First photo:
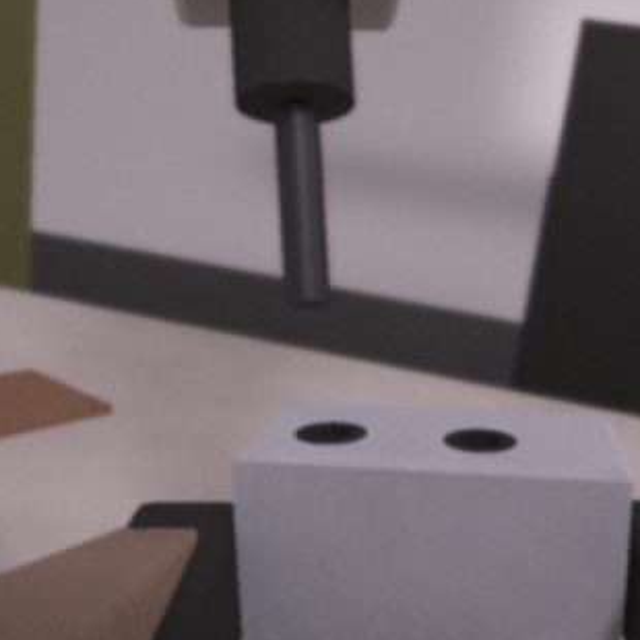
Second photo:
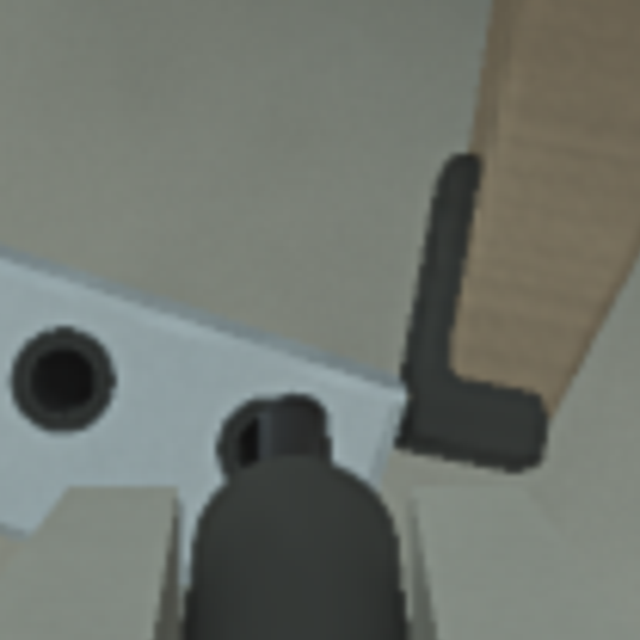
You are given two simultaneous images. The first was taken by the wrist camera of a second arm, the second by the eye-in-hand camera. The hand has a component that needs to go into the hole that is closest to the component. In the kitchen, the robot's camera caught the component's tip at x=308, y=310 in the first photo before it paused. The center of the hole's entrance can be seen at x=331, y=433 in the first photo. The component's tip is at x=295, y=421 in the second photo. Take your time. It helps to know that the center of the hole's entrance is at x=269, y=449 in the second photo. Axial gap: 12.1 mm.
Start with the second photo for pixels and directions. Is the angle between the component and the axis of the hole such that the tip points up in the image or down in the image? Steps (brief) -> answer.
Tip at x=295, y=421
20 mm back along its center line: x=295, y=572
If it were straight, that would be at x=284, y=455
The difference has a component of 118.9 px down in the image
At about 20.93 px/mm, that's 118.9 / 20.93 = 5.7 mm
Its back end leans asin(5.7 / 20) = 17° that way, so its tip points up in the image
Answer: Up
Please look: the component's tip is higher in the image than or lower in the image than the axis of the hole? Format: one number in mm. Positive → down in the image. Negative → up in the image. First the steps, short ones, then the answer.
Tip at x=295, y=421, hole at x=269, y=449
Gap along the axis ≈ 12.1 mm
Pushed straight in, it lands at x=300, y=405
Its miss has a component of 44.4 px up in the image
Scale that way ≈ 16.01 px/mm
Offset = 44.4 / 16.01 = 2.8 mm
Answer: -2.8
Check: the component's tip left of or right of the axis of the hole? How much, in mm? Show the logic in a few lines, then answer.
Tip at x=295, y=421, hole at x=269, y=449
Gap along the axis ≈ 12.1 mm
Pushed straight in, it lands at x=300, y=405
Its miss has a component of 30.9 px right
Scale that way ≈ 15.75 px/mm
Offset = 30.9 / 15.75 = 2.0 mm
Answer: 2.0 mm right
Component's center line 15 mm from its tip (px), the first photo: x=298, y=139
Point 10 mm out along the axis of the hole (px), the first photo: x=329, y=327
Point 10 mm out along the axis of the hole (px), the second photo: x=263, y=466
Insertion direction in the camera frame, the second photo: [0.03, 0.11, 0.99]
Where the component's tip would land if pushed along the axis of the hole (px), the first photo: x=311, y=444
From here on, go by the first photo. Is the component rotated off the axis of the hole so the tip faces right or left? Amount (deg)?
2 degrees right
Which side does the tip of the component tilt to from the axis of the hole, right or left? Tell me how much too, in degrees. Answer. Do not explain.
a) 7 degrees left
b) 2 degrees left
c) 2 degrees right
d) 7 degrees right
c
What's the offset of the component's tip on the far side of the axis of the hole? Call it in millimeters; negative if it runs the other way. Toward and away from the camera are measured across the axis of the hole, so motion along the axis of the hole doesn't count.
-2.9
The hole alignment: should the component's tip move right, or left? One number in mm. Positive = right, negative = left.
1.8
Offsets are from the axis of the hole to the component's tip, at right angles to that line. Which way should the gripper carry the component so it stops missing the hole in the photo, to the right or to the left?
It should carry it to the right.
